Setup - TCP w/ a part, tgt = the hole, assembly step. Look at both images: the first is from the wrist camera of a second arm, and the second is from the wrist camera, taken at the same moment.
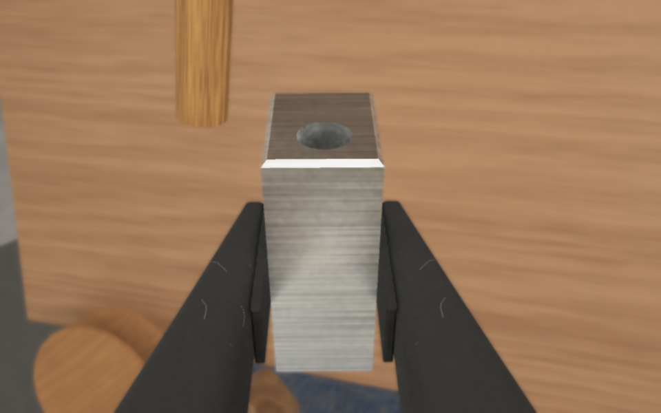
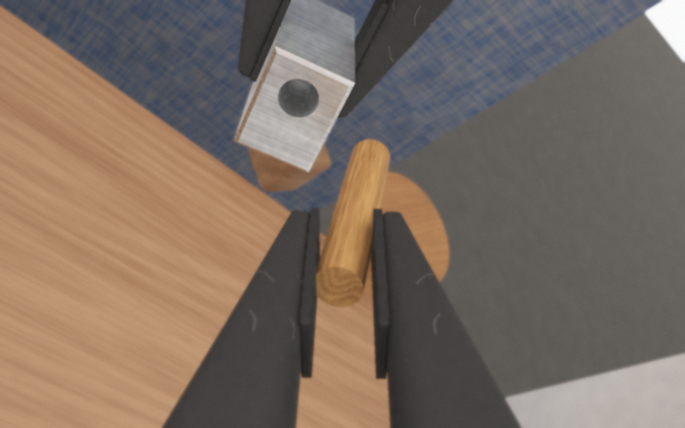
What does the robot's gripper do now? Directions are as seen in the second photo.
Swing the part's tail end 8 deg to the right, pivoting on its tip. Move the part 17 mm to the left and 13 mm nearer to the camera. Then push it straight in.

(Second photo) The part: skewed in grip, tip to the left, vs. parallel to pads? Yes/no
No
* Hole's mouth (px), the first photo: (324, 135)
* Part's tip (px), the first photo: (201, 115)
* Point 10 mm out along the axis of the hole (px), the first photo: (324, 78)
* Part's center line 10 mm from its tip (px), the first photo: (202, 58)
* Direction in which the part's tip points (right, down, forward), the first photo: [-0.13, 0.84, 0.53]
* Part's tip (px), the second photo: (370, 156)
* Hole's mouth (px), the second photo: (298, 98)
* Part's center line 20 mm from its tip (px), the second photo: (359, 202)
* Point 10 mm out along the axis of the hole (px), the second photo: (295, 117)
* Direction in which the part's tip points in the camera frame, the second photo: [0.16, -0.54, 0.83]
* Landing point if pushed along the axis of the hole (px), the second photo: (370, 155)
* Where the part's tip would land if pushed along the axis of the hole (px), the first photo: (202, 119)
